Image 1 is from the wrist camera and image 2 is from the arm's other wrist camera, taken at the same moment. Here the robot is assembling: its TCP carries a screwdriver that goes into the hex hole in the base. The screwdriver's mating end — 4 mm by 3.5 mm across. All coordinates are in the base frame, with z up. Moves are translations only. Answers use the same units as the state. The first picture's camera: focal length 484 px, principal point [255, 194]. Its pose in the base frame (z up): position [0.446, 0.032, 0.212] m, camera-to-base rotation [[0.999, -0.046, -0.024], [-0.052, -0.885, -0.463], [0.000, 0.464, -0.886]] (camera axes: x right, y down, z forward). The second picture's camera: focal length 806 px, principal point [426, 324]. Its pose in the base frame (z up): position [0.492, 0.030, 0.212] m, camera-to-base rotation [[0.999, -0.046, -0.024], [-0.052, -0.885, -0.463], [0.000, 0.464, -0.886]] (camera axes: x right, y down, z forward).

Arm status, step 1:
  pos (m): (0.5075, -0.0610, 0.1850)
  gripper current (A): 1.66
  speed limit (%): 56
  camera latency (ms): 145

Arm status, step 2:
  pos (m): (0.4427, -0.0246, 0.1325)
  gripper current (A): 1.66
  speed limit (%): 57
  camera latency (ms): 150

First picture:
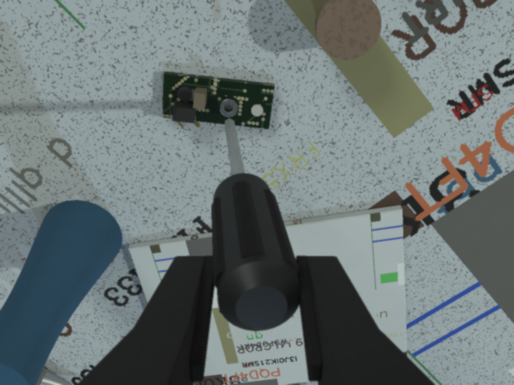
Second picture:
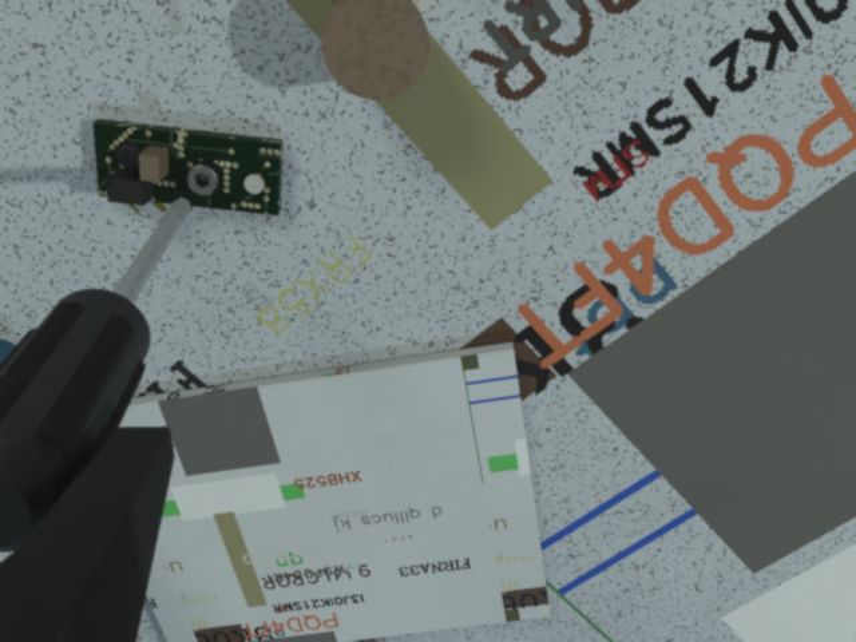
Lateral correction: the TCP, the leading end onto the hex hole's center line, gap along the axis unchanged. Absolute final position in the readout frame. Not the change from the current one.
(0.4411, -0.0262, 0.1325)
